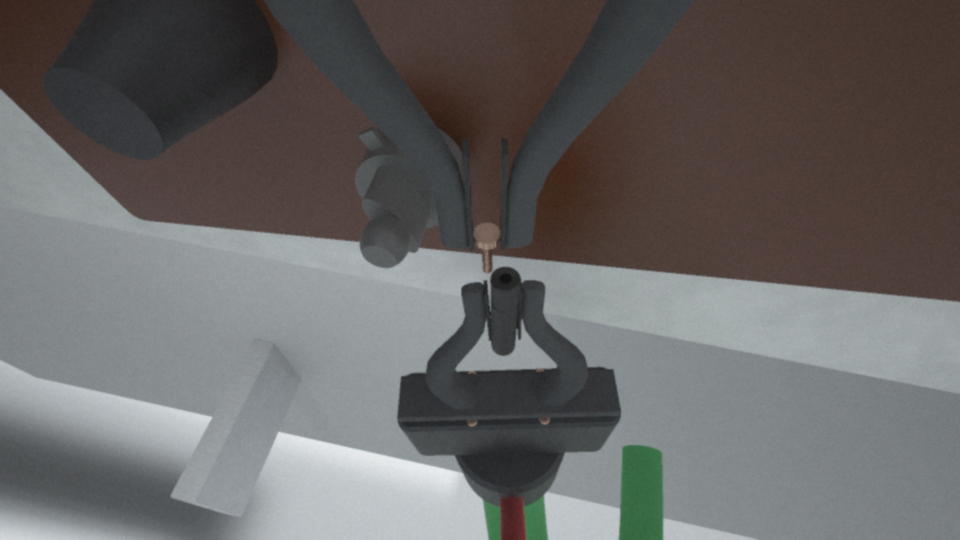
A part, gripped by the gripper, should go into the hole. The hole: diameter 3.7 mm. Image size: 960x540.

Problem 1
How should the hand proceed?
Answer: Shift the part 5.1 mm to the right and 2.9 mm nearer to the camera. Then guide it straight in.

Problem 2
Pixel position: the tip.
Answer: (487,269)

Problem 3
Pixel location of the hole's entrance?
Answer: (505,278)

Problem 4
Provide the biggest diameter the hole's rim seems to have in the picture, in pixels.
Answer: 13 px

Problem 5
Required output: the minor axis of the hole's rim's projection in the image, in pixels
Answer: 11 px

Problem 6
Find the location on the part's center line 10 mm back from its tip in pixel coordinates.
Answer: (487,248)

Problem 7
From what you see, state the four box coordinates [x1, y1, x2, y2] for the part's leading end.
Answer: [482, 265, 492, 273]

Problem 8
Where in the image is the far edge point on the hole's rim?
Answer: (505,272)

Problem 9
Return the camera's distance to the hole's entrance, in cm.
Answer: 13.0 cm

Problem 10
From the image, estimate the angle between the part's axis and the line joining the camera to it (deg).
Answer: 34°

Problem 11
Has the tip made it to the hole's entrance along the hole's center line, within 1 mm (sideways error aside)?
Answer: yes

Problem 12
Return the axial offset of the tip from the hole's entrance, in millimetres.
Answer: 0.2 mm

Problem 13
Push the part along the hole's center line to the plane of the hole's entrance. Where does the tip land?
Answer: (487,269)

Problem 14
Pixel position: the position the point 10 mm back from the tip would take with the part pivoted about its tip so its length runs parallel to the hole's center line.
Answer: (487,248)
